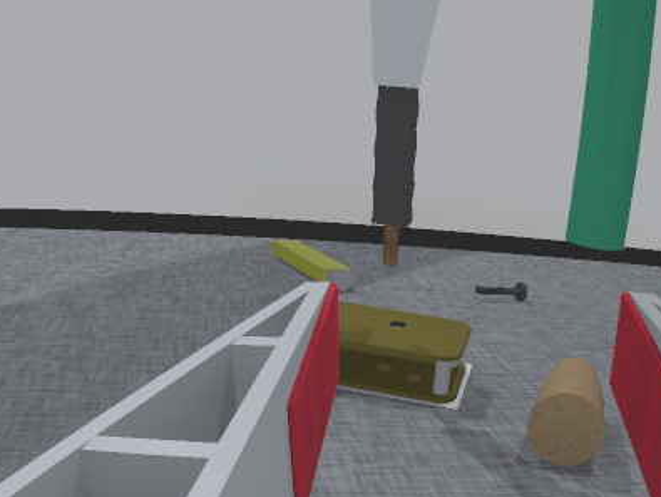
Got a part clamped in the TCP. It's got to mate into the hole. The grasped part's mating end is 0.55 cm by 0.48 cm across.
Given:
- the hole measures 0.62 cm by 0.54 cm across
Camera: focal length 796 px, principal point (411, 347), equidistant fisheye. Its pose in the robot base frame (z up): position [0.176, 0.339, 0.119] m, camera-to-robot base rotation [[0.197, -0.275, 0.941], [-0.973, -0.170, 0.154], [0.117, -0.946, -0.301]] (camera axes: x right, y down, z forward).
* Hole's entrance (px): (397, 324)
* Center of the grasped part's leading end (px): (390, 264)
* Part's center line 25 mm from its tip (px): (393, 192)
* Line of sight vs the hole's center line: 69°
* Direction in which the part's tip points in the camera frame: [-0.05, 0.87, 0.48]
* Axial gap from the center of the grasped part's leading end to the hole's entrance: 22 mm
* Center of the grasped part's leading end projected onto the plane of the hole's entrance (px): (384, 326)
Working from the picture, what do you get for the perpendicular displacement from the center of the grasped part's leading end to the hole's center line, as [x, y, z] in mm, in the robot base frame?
[4.3, -3.9, 0.4]
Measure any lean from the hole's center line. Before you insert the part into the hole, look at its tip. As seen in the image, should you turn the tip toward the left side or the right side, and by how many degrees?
The left side, 3 degrees
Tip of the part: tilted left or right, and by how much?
Right by 3°
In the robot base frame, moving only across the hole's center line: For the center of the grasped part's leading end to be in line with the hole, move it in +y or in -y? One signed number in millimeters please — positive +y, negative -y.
-4
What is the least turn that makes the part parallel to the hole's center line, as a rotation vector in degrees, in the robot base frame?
[1, 7, 0]
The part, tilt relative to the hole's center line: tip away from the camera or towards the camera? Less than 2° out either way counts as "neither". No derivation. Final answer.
Away
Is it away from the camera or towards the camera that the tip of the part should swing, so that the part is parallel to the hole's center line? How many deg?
6° towards
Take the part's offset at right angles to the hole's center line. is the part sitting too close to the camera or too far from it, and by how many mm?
too close to the camera, 3 mm
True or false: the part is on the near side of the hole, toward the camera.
True
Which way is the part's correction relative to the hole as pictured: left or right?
Right
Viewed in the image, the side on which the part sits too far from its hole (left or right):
Left
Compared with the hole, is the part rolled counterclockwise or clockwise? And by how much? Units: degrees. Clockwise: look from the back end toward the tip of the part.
Can't tell exactly from this view: somewhere between 45° clockwise and 2° counterclockwise. A closer look or another angle would help.
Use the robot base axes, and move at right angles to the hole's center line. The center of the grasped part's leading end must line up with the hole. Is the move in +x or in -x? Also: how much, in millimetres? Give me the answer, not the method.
4 mm +x
